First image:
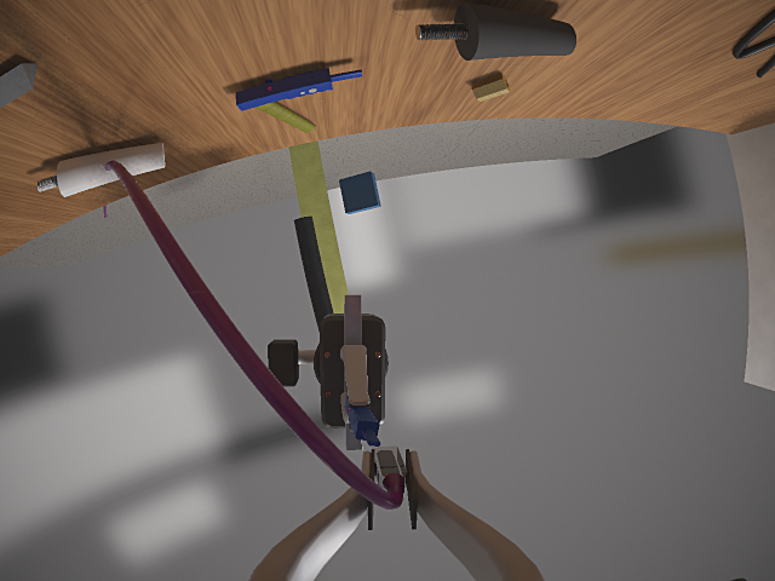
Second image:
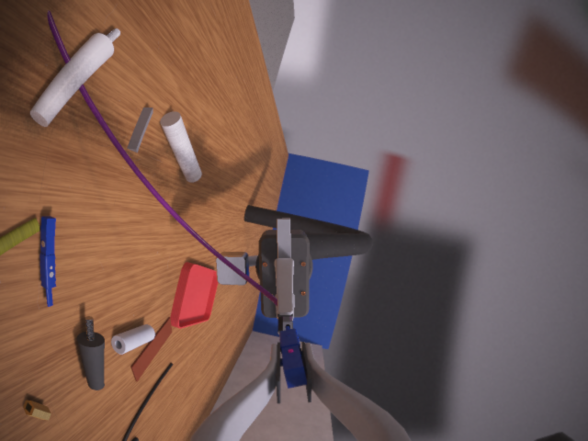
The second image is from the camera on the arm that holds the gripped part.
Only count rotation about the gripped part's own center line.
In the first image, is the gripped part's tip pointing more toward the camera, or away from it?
Toward
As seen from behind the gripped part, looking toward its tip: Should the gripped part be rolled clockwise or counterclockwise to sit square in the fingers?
Clockwise
